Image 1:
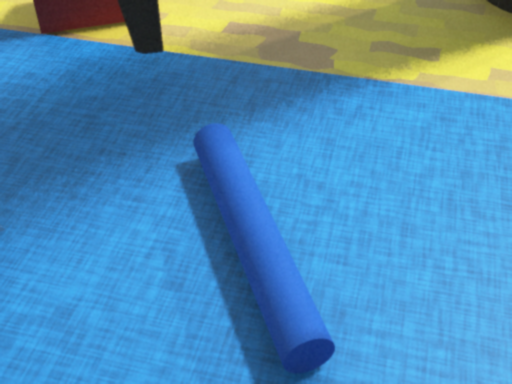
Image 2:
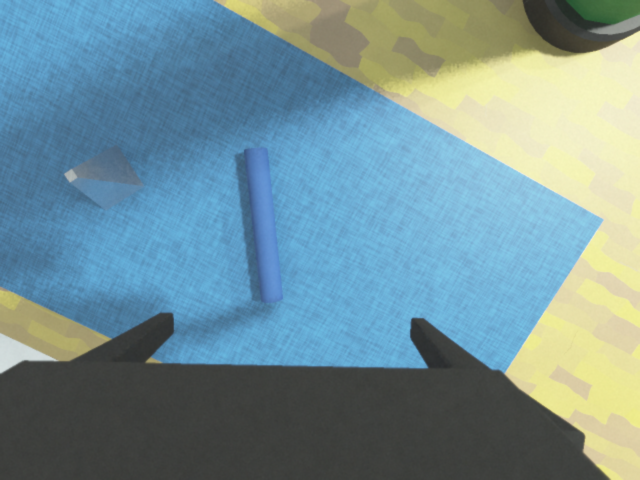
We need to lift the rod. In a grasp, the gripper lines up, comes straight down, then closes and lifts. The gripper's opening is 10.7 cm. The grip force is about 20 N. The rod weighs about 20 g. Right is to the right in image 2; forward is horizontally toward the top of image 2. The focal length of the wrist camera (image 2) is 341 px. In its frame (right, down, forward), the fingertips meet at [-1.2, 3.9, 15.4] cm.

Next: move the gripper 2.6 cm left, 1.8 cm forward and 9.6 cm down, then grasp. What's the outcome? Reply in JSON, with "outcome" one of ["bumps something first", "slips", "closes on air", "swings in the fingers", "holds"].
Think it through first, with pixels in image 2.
Open fingertips: [192, 246] and [340, 250]
Their height above the table: 0.7 cm
Way in: clear.
The fingers overlap it by 0.9 cm from their tips.
Width at the pads: 1.6 cm
Once gripped, the pads press on it about 5° from head-on.
Weight: about 20 g
Center of mass: [264, 226], 1.6 cm horizontally from the middle of where it's gripped
The pads can hold that.
Answer: {"outcome": "holds"}

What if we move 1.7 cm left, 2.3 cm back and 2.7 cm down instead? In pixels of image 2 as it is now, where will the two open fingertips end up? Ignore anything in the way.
[164, 344] and [363, 348]

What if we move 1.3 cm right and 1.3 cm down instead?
[211, 312] and [429, 316]

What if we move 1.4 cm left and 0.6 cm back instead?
[143, 335] and [379, 339]

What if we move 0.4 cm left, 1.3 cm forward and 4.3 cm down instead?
[197, 271] and [384, 275]

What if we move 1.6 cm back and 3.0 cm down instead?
[198, 329] and [394, 333]

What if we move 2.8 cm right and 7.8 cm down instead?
[262, 278] and [420, 281]

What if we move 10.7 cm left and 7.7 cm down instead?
[61, 278] and [220, 282]

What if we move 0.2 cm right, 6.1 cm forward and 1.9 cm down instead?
[187, 187] and [409, 192]
